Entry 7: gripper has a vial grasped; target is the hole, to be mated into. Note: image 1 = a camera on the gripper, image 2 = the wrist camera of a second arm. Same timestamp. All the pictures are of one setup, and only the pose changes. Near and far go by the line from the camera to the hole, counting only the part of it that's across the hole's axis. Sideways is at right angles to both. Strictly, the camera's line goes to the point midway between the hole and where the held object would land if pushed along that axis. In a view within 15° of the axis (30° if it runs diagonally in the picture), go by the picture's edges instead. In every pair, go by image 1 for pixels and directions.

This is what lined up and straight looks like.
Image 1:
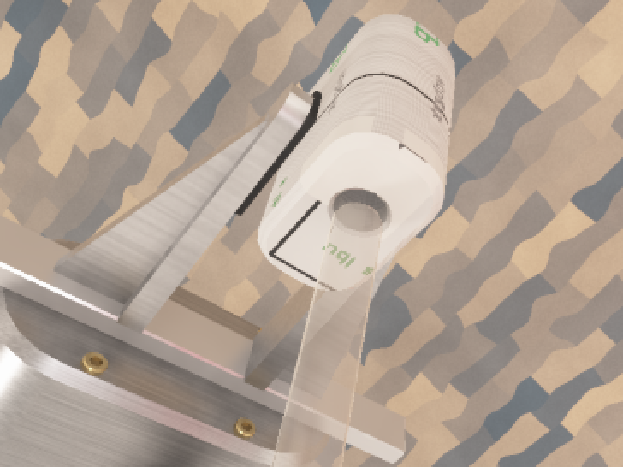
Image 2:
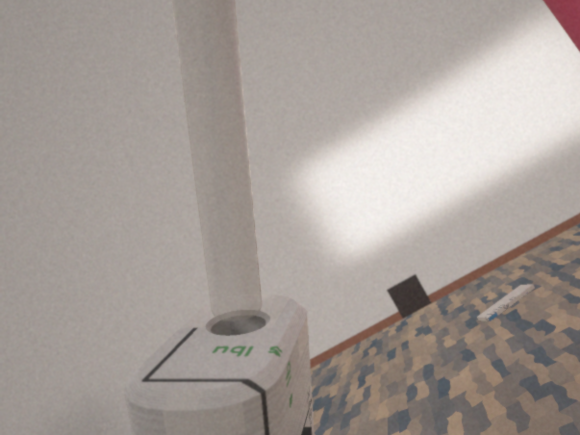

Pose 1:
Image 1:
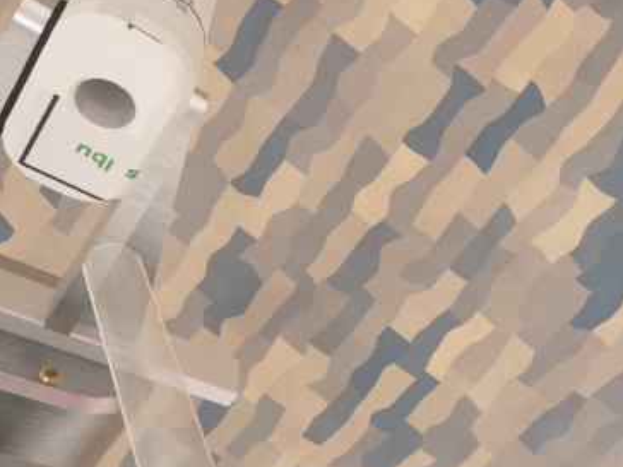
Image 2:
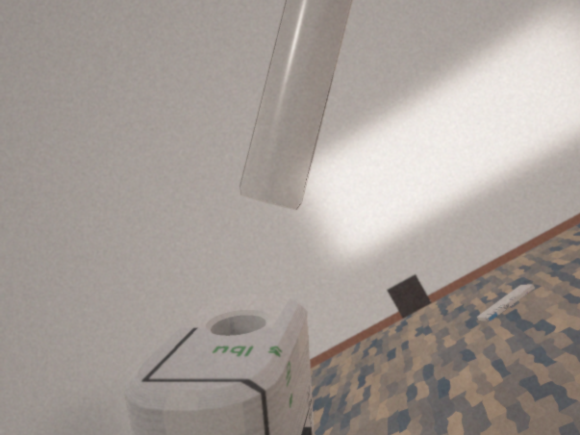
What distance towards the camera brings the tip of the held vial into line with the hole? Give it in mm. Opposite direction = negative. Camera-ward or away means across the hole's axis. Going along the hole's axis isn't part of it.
+12.1
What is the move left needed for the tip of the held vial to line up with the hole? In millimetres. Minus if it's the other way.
+7.9

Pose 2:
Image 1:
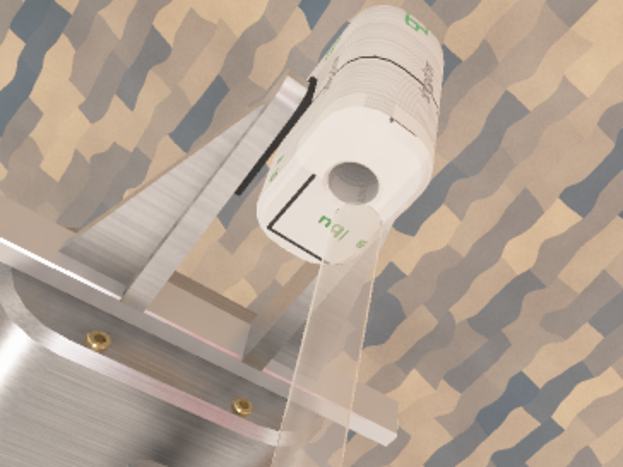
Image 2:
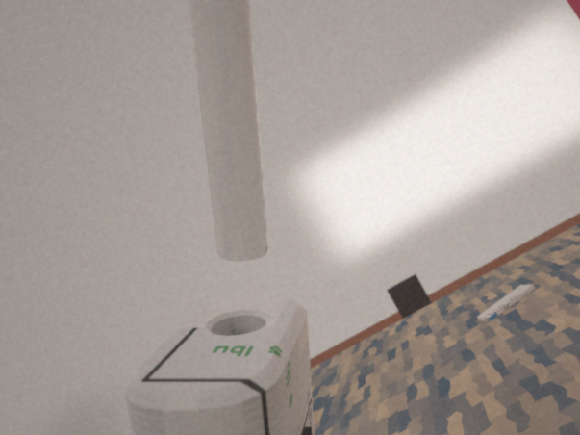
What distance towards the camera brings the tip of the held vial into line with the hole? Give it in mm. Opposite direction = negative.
-1.8
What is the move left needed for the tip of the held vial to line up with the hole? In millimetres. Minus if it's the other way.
+2.1

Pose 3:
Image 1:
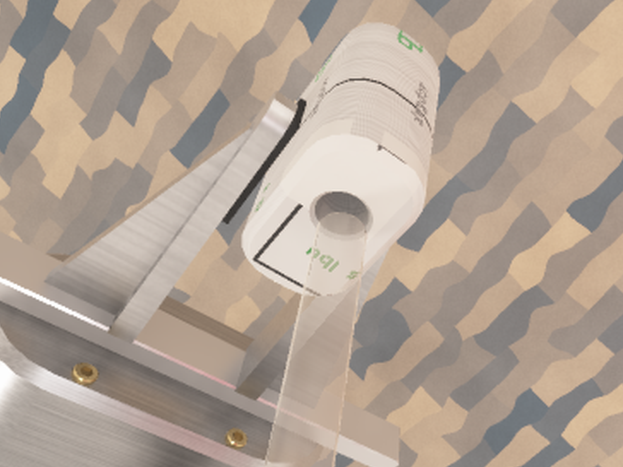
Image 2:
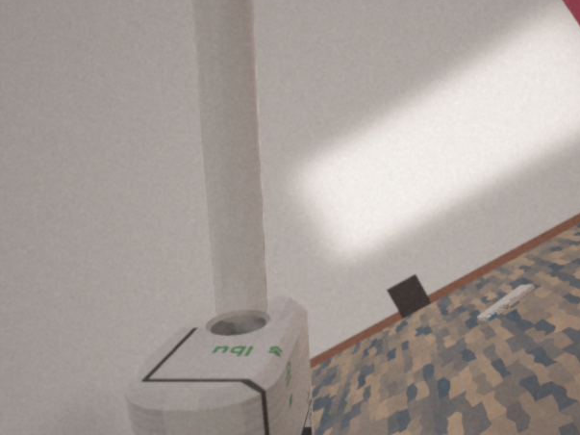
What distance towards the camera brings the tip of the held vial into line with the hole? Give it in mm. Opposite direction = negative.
+1.2
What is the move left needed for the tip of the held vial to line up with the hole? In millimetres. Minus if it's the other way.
+0.7
